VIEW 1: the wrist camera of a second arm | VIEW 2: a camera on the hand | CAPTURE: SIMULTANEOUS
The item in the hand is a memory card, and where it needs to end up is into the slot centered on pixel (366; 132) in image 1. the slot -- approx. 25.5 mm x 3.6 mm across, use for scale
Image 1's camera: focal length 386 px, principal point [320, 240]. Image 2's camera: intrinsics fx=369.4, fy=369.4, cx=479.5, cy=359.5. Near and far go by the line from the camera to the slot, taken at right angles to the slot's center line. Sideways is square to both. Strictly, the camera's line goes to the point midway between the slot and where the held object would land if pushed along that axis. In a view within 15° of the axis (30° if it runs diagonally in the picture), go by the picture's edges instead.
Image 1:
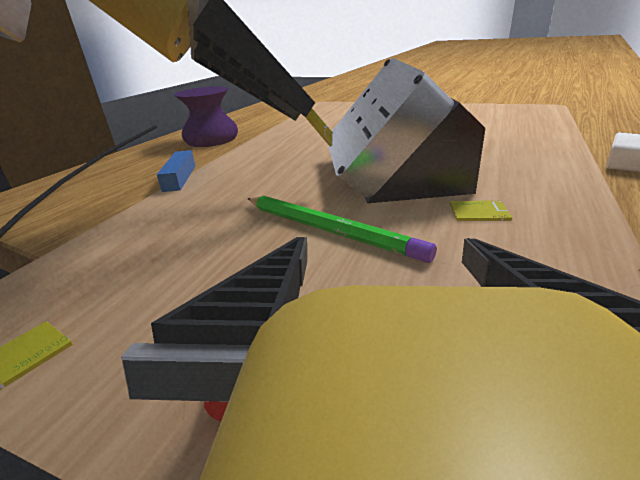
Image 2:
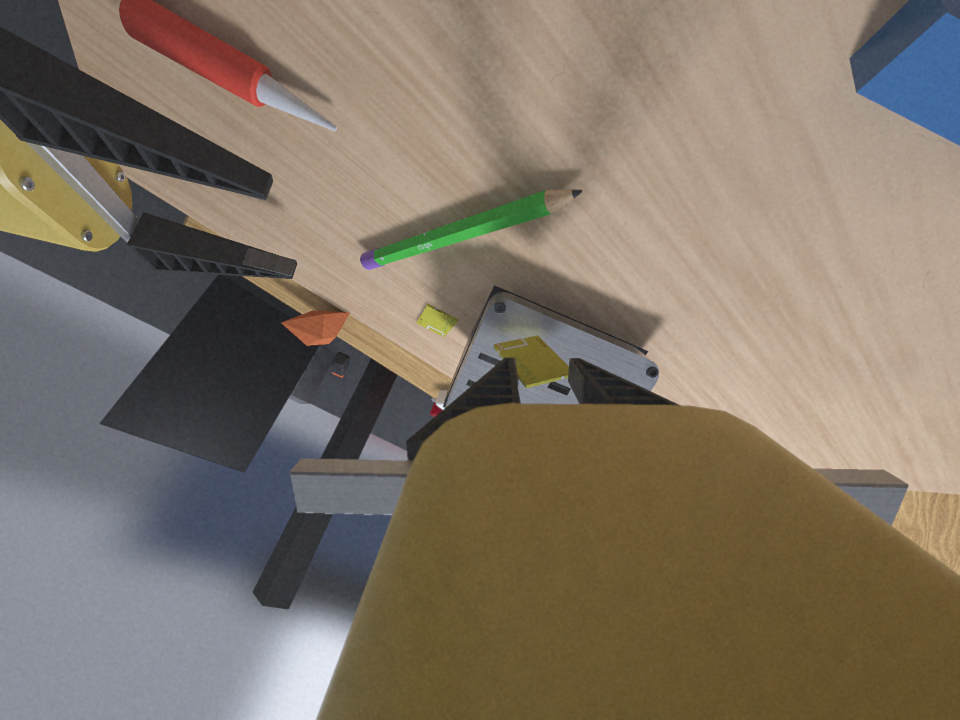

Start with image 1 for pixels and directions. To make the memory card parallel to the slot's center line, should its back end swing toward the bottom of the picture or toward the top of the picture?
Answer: Down

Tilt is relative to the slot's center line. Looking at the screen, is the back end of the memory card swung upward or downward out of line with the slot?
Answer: upward

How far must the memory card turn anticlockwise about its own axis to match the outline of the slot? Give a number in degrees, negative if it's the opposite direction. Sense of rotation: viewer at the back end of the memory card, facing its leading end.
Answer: -23

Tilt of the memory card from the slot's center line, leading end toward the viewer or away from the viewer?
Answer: Toward

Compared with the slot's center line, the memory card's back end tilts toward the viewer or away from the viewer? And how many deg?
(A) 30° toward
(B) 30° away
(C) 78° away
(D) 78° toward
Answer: B

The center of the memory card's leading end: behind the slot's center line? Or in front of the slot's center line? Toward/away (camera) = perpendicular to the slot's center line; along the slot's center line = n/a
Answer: Behind

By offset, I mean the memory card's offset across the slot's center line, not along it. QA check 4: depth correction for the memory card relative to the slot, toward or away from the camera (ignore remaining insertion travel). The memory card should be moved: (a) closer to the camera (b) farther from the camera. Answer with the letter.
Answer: a
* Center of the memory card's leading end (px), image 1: [331, 140]
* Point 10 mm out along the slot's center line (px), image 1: [355, 123]
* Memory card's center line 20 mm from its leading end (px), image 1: [312, 118]
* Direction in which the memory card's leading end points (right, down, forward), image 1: [0.63, 0.77, -0.10]
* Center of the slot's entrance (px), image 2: [500, 364]
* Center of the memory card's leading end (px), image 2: [515, 341]
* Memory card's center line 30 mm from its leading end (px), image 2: [548, 377]
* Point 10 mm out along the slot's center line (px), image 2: [501, 370]
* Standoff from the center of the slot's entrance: 15.6 mm
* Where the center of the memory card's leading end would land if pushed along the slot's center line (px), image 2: [514, 333]
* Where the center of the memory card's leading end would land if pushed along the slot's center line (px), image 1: [348, 153]

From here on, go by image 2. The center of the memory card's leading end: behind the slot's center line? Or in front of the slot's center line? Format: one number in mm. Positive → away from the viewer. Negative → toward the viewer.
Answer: -16.3
